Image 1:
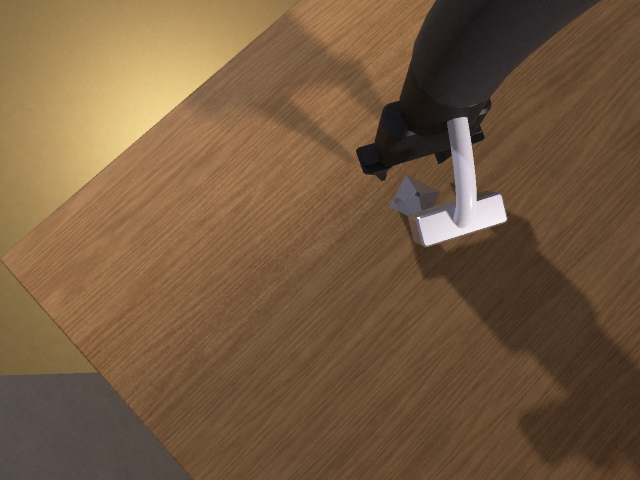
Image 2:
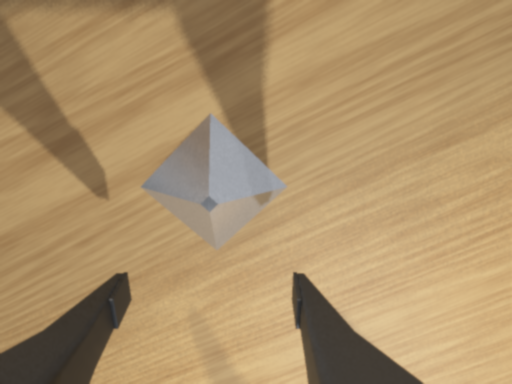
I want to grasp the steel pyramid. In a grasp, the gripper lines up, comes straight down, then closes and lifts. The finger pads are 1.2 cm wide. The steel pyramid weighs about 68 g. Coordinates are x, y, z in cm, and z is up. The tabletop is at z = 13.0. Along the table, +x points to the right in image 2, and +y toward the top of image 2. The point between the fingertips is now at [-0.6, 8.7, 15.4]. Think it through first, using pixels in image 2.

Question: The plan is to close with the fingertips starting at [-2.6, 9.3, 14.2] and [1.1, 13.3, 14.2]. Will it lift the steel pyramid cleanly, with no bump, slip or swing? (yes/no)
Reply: Open fingertips: [157, 251] and [261, 143]
Their height above the table: 1.2 cm
Way in: clear.
The fingers overlap it by 0.4 cm from their tips.
They meet a corner or a slope.
That's too steep for friction to hold.
Answer: no
